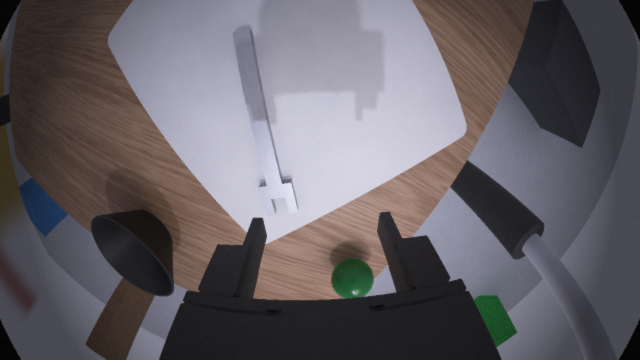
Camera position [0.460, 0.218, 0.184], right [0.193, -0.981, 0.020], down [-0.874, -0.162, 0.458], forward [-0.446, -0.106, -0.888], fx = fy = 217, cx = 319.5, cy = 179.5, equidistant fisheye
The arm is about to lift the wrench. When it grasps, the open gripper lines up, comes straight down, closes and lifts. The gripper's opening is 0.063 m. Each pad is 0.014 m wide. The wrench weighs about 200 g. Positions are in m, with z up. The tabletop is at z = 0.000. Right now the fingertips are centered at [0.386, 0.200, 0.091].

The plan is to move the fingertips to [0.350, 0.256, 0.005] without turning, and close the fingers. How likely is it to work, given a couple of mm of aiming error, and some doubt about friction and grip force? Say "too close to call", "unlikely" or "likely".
unlikely

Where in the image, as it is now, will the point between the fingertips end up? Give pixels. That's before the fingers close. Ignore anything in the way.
[256, 187]

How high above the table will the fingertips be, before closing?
0.005 m

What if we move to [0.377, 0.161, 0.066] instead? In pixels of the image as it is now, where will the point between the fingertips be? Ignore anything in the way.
[372, 219]

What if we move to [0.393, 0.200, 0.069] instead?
[322, 194]

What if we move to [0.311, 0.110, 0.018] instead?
[386, 244]

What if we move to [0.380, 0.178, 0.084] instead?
[355, 229]
